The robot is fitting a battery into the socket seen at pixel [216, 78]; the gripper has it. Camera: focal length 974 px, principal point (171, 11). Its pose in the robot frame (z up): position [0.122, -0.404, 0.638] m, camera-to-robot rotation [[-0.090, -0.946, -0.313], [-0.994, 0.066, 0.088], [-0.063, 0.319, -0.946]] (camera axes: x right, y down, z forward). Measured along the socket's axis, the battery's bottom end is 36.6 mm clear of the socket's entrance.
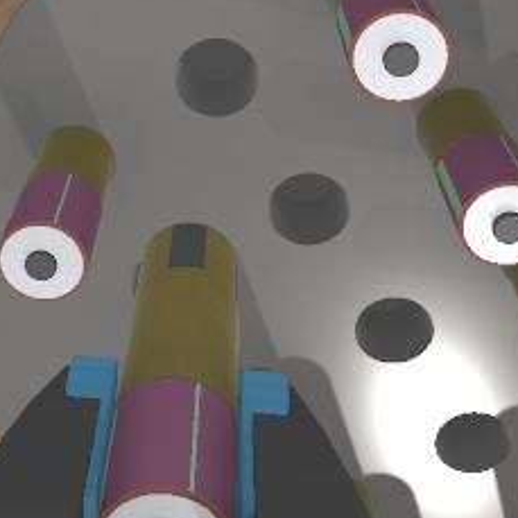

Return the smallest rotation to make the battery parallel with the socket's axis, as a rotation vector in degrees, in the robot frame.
[0, 0, 0]
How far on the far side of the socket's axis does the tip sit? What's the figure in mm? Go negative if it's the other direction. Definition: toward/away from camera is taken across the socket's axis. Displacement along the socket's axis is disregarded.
+15
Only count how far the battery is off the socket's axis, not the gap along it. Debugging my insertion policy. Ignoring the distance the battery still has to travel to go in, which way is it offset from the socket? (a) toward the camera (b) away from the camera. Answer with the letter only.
b
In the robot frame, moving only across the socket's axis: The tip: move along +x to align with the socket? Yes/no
Yes
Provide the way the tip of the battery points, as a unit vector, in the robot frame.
[0.00, -0.01, -1.00]
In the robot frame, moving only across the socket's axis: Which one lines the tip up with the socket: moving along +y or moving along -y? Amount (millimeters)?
-y, 4 mm
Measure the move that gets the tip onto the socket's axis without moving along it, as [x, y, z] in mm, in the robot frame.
[14.2, -4.2, 0.0]
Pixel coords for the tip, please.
(190, 263)
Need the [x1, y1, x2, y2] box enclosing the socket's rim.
[174, 38, 258, 116]
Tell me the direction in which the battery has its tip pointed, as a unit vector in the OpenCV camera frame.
[0.07, -0.32, 0.95]
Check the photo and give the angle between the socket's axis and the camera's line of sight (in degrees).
23 deg
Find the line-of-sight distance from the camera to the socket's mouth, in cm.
17.5 cm
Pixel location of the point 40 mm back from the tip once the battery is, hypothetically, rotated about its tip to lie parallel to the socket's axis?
(173, 470)
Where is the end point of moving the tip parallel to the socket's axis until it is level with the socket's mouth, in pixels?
(199, 151)
